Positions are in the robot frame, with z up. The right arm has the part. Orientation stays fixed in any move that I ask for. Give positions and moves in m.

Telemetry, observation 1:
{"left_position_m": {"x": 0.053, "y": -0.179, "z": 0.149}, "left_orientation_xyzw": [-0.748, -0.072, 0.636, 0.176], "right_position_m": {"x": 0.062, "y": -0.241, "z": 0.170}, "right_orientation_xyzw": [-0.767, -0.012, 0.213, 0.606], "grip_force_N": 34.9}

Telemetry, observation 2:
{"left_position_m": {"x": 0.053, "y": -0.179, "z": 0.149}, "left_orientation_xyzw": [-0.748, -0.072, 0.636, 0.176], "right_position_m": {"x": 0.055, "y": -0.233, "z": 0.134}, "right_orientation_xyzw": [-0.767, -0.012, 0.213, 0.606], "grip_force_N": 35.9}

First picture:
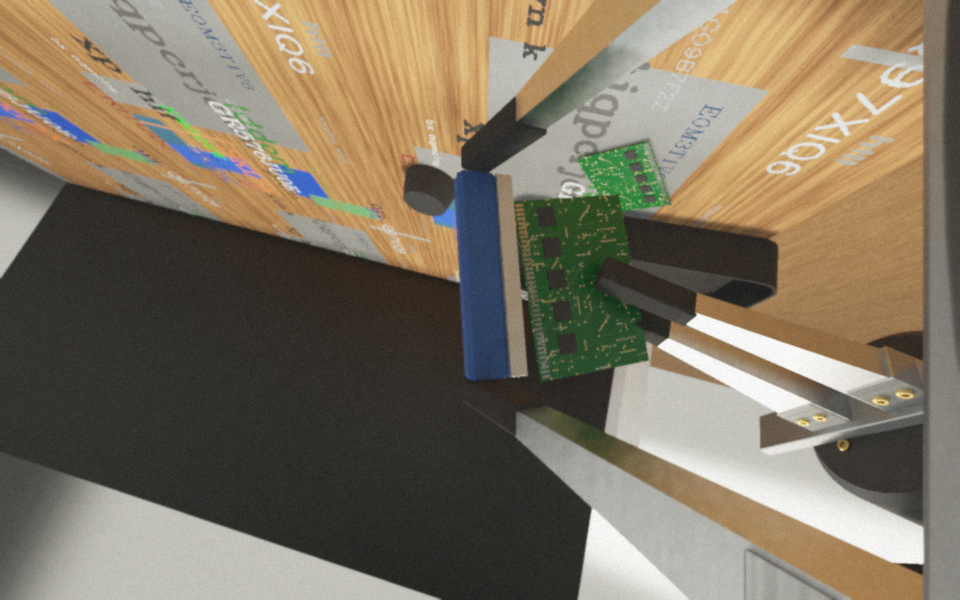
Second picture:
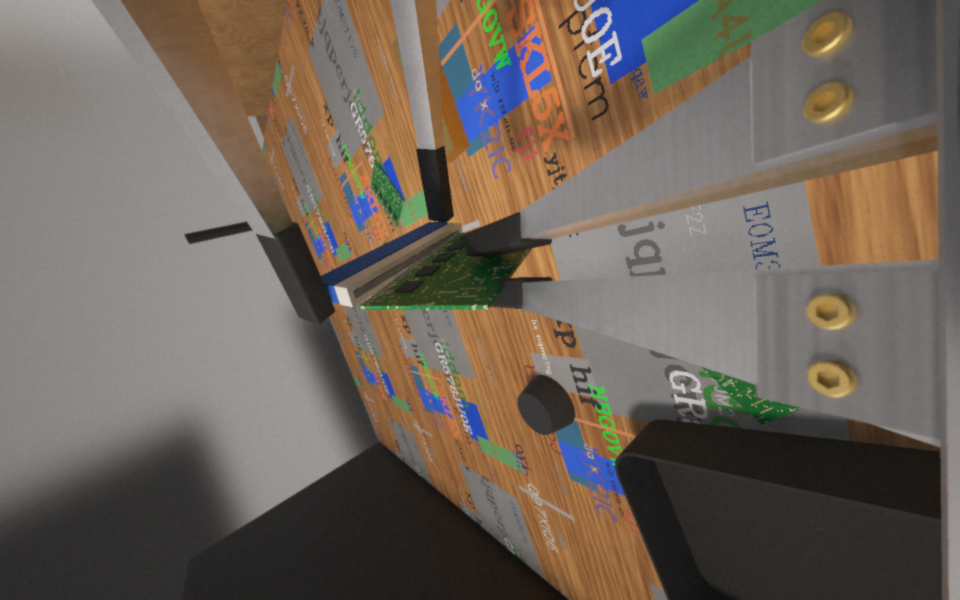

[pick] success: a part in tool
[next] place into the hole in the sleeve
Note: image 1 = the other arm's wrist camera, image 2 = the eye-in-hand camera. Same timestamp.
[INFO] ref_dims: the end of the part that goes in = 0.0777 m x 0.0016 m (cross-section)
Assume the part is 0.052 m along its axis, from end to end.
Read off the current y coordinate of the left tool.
-0.179 m
